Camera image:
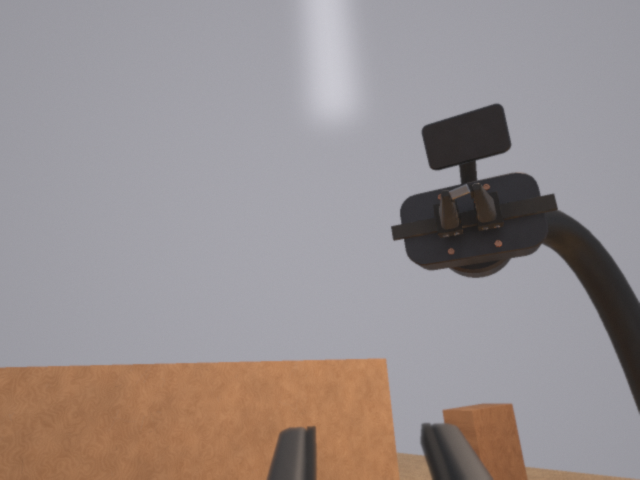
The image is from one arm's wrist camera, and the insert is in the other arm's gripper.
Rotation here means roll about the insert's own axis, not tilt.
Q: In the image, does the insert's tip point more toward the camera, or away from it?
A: Toward
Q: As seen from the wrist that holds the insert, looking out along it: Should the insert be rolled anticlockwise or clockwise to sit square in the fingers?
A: Anticlockwise
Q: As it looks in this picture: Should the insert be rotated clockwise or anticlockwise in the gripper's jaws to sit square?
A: Clockwise
